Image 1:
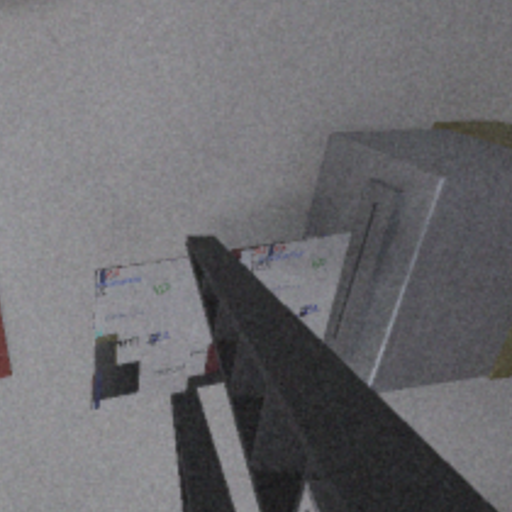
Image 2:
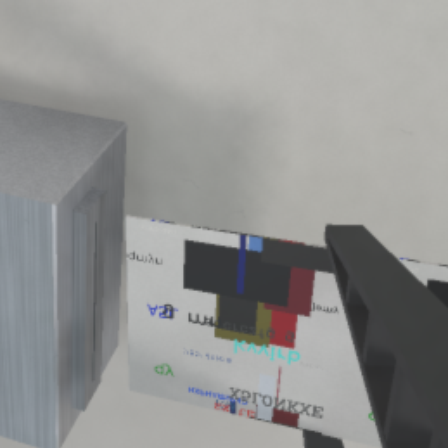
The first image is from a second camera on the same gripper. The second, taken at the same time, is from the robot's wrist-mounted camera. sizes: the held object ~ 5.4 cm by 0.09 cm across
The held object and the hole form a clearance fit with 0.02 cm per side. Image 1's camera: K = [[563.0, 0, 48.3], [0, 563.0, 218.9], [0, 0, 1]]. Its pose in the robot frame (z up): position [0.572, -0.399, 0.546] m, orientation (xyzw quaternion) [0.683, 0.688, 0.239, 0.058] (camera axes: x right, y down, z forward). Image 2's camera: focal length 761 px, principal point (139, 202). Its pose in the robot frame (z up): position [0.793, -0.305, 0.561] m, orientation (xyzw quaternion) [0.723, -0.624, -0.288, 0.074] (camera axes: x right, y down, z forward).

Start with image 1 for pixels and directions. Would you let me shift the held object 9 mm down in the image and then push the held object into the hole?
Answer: No. That move goes the wrong way. Swing the held object's back end 3.4 degrees up in the image and 2.1 degrees towards the camera, pivoting on its tip. Turn it 2.1 degrees counterclockwise, as seen from its back end. Move the held object 9 mm up in the image. Then guide it straight in.
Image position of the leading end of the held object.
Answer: (332, 301)
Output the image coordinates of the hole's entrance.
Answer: (353, 274)
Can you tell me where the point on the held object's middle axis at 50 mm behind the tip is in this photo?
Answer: (199, 325)
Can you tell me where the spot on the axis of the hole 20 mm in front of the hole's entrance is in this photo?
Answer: (305, 279)
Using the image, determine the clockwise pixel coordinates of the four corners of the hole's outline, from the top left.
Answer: (373, 204), (376, 206), (336, 337), (333, 335)
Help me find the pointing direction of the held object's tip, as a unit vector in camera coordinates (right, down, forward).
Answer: [0.97, -0.12, 0.22]
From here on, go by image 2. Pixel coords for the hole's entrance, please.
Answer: (94, 306)
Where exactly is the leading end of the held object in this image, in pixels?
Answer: (127, 308)
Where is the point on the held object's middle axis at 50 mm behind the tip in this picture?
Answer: (324, 346)
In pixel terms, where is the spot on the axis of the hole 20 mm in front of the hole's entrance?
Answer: (164, 324)
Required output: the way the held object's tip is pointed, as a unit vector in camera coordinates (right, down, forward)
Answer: [-0.94, -0.14, 0.30]
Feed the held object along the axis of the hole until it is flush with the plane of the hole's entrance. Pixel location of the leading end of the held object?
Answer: (87, 298)
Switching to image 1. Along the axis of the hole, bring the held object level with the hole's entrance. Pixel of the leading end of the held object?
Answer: (359, 298)
